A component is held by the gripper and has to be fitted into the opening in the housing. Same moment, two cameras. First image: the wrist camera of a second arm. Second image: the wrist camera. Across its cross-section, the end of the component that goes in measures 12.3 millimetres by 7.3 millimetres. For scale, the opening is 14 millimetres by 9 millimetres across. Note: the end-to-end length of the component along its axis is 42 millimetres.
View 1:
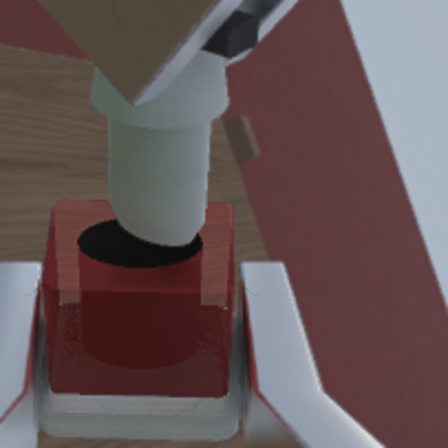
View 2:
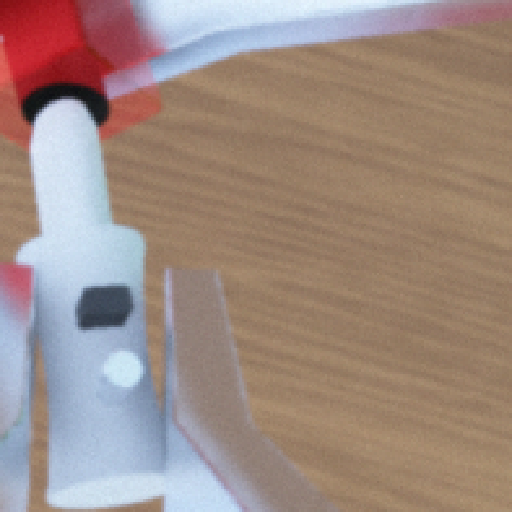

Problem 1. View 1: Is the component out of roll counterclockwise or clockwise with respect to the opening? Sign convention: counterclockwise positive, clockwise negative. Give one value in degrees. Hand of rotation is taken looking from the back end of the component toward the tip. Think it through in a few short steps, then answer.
Across its tip, its midline runs from [122, 212] to [189, 242]
Matched to the opening, that would run from [112, 225] to [198, 228]
So it's rolled about 37° clockwise
=> -37

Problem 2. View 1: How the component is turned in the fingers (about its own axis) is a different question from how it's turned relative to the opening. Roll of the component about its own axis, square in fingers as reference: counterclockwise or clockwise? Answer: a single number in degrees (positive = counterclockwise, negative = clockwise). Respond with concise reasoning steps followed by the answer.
Across its tip, its midline runs from [122, 212] to [189, 242]
Square in the fingers, that would run from [118, 215] to [193, 239]
So it's rolled about 9° clockwise
=> -9

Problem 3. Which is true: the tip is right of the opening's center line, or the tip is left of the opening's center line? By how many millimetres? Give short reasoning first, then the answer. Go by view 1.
Tip at [155, 227], opening at [140, 241]
Gap along the axis ≈ 1.9 mm
Pushed straight in, it lands at [155, 240]
Its miss has a component of 15.1 px right
Scale that way ≈ 8.96 px/mm
Offset = 15.1 / 8.96 = 1.7 mm
=> 1.7 mm right

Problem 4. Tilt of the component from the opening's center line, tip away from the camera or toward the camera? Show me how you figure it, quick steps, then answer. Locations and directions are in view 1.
If it were straight, the component would be seen about 51° from end-on
It's seen about 58° from end-on
Its back end leans 58 - 51 = 7° away from the camera, so its tip points toward the camera
=> toward

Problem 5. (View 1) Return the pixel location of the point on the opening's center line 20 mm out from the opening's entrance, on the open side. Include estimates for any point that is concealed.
[139, 87]

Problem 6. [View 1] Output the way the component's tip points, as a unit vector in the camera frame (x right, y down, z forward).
[-0.02, 0.81, 0.59]

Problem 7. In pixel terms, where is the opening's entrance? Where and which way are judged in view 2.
[66, 110]

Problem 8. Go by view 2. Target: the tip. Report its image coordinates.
[61, 120]

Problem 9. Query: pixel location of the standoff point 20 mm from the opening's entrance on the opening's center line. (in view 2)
[112, 268]

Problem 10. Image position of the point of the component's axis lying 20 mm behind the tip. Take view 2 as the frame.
[85, 288]

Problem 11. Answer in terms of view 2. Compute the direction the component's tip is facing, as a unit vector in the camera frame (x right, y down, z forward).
[-0.14, -0.94, 0.31]

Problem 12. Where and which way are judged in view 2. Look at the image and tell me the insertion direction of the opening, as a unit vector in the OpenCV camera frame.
[-0.25, -0.91, 0.34]

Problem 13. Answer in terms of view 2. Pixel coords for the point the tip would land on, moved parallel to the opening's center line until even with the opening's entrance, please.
[56, 106]

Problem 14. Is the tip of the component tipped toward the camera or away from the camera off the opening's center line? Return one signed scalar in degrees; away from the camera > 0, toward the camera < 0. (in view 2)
-2

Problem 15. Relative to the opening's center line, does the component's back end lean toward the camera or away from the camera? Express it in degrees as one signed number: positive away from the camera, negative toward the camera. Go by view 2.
2
